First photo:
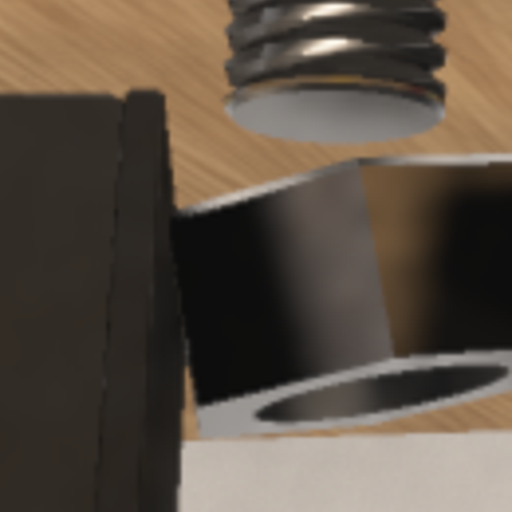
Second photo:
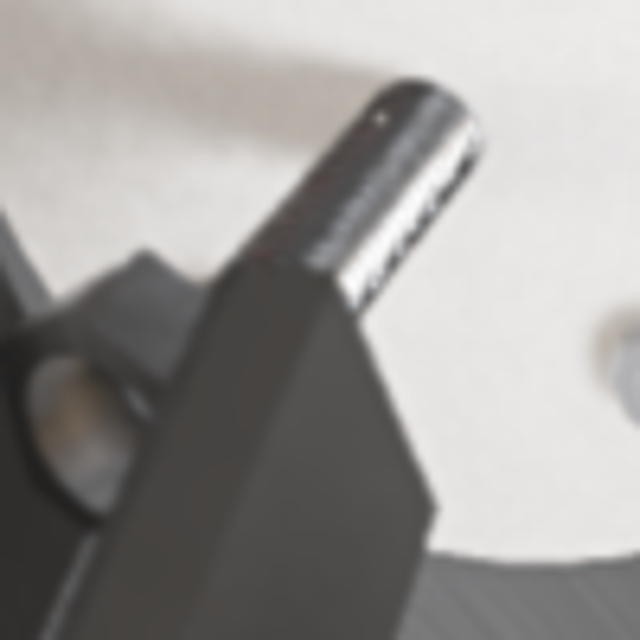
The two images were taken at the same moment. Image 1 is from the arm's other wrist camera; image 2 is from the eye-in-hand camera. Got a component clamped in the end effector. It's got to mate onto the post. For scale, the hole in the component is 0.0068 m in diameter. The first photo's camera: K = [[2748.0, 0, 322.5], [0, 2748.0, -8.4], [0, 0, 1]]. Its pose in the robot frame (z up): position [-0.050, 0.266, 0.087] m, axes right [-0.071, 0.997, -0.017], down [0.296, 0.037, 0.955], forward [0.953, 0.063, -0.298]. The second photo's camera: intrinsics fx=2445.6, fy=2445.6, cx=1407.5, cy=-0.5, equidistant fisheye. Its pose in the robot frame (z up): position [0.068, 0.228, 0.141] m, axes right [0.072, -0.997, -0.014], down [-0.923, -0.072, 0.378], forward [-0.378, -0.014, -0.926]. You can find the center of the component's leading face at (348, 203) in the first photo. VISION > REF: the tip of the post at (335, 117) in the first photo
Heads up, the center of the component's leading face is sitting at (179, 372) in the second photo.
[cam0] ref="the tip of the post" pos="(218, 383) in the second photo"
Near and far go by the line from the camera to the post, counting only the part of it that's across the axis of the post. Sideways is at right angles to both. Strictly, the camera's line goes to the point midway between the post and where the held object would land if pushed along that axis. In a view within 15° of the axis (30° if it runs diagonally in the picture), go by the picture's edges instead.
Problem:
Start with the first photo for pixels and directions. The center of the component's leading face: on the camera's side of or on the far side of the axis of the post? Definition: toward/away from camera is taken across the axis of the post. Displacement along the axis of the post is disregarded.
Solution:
Far side
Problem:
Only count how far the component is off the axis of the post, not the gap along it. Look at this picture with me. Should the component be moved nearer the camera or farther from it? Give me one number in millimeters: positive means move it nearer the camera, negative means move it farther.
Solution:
+1.6 mm
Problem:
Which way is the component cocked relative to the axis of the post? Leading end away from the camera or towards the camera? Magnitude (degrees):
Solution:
1 deg towards
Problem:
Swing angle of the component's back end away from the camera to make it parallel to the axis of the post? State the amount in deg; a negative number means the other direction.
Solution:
-1
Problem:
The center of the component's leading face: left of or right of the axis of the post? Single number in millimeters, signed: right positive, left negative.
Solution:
0.4
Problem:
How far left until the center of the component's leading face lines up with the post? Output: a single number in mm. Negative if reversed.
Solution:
0.4
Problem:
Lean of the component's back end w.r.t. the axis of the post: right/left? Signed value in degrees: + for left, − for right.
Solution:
-11
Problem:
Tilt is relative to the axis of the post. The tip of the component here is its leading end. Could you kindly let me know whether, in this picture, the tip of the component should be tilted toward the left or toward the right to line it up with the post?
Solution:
The tip should be tilted toward the right.
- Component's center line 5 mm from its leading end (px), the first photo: (381, 390)
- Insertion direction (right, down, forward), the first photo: [0.02, -0.95, 0.30]
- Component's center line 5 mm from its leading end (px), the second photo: (100, 439)
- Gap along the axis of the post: 1.9 mm
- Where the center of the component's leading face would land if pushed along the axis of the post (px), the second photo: (200, 347)
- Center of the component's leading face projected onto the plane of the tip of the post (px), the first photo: (349, 133)
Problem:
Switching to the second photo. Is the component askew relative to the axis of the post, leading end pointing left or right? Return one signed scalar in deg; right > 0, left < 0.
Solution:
8
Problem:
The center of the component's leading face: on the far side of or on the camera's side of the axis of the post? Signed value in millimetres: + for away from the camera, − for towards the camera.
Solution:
-0.8
